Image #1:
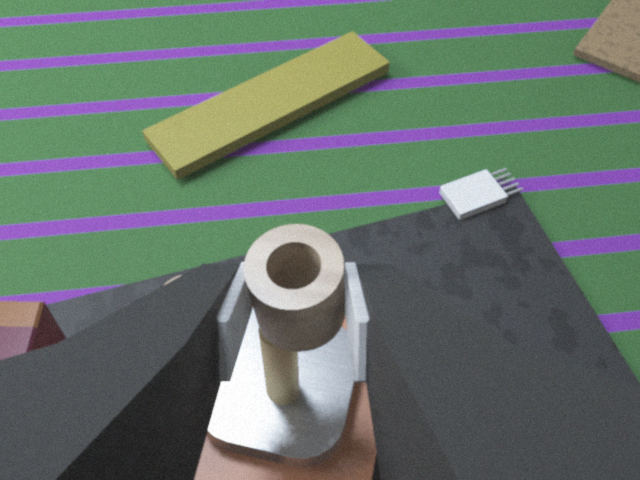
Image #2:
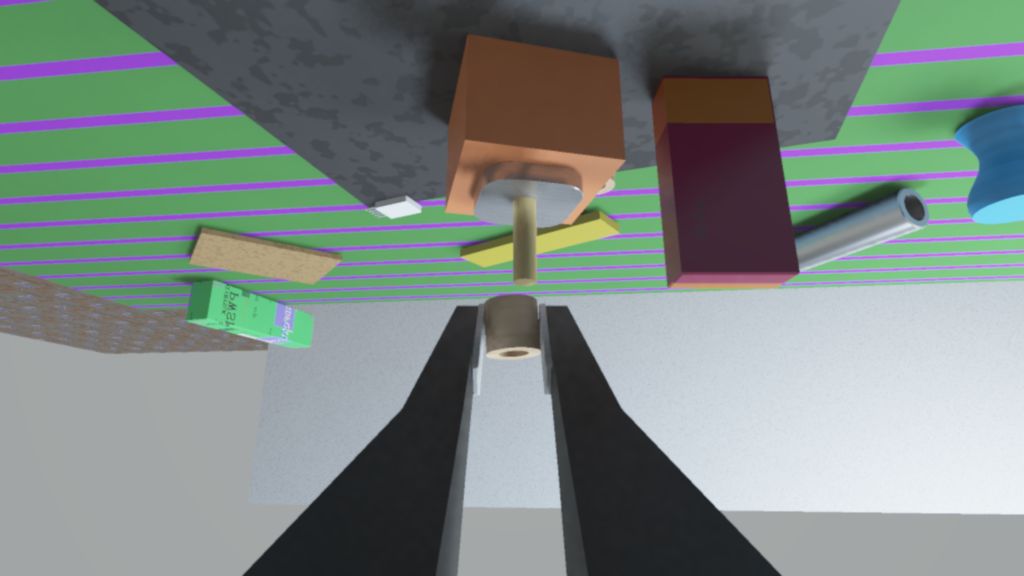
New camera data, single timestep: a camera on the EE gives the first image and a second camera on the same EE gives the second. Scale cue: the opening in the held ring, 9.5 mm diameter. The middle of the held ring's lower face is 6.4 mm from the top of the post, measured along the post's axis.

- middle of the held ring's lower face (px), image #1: x=300, y=311
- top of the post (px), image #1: x=277, y=329
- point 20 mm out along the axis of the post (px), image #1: x=273, y=273
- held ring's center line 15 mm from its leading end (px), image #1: x=294, y=270
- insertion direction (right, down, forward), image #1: [-0.01, 0.59, 0.81]
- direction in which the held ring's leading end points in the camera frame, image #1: [0.05, 0.55, 0.83]
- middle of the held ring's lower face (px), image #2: x=510, y=302
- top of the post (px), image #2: x=525, y=282
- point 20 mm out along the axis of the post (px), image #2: x=525, y=344
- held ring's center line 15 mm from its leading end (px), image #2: x=513, y=348
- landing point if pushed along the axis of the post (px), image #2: x=510, y=282
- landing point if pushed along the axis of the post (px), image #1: x=301, y=327

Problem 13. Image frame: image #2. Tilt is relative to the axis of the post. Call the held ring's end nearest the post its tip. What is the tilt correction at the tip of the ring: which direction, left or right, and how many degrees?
Right, 3°

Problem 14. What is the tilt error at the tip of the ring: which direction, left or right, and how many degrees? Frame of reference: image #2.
Left, 3°

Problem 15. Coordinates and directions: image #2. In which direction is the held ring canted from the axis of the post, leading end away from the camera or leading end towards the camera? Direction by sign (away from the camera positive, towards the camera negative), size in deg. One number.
2

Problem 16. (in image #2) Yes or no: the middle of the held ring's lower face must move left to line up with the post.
no

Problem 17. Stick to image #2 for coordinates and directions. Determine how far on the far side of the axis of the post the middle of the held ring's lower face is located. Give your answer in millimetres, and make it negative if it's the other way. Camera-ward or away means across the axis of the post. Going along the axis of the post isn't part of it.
0.3

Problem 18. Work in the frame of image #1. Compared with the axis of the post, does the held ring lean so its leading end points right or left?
right

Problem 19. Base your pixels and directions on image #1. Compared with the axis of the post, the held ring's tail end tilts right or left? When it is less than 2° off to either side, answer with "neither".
left
